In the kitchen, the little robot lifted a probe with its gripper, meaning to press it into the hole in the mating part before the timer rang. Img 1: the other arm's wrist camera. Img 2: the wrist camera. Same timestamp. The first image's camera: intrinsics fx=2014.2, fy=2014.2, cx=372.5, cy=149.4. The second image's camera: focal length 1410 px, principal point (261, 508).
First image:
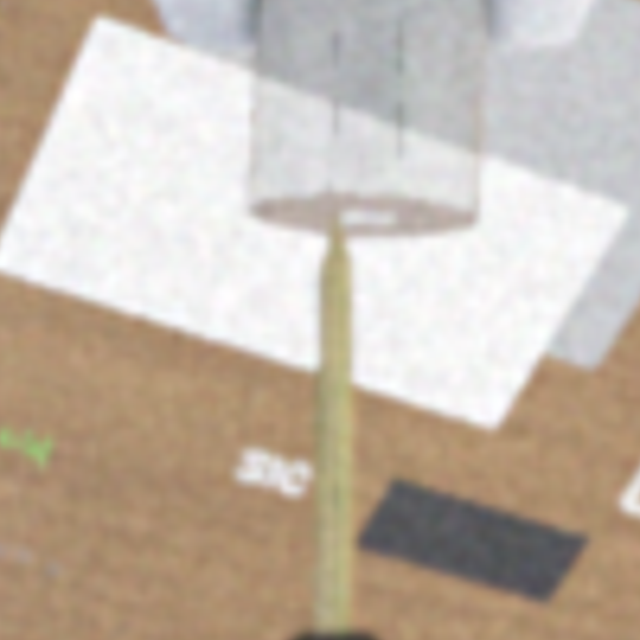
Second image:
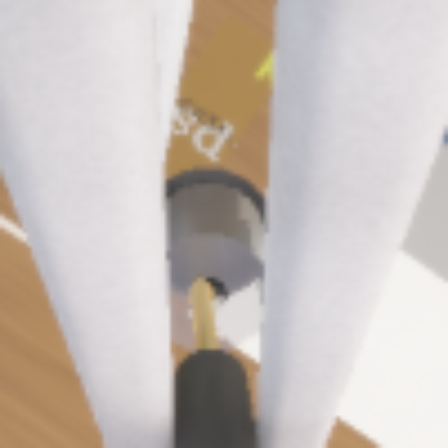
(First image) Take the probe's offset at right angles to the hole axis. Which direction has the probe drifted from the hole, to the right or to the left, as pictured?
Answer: It has drifted to the left.
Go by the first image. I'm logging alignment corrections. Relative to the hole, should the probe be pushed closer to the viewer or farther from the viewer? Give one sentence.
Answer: It should be pushed farther from the viewer.
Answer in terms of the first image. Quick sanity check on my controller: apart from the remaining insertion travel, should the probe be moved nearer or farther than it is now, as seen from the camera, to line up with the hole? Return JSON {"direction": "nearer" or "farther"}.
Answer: {"direction": "farther"}
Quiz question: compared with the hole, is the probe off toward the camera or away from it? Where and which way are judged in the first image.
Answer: Toward it
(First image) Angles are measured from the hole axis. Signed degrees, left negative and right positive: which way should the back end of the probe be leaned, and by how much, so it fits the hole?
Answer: -2°
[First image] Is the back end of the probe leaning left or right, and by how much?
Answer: Right, 2°
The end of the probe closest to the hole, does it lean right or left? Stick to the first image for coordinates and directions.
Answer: It leans left.
